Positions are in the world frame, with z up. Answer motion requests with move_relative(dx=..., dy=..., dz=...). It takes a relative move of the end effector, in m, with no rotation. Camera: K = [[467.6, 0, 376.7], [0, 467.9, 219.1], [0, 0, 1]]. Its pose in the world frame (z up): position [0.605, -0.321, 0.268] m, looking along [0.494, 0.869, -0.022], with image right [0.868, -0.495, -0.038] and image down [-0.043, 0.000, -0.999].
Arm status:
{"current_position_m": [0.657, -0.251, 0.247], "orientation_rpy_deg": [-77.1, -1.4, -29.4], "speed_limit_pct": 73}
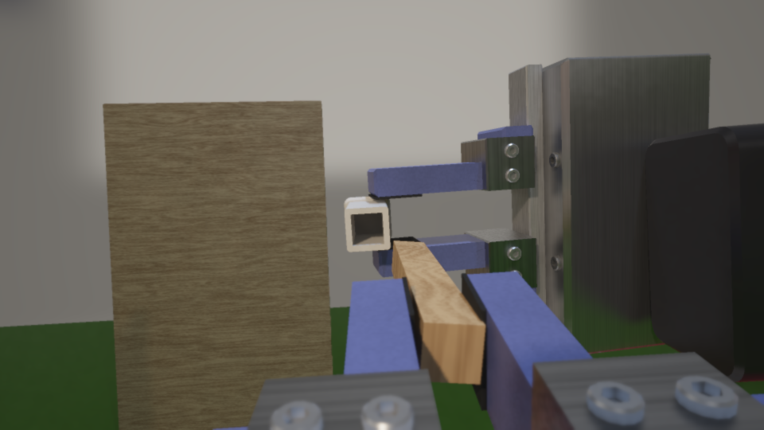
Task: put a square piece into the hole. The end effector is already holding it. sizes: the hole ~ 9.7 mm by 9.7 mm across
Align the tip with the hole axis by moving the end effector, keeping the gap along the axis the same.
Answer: move_relative(dx=-0.011, dy=0.005, dz=0.009)

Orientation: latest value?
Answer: [-77.1, -1.4, -29.4]
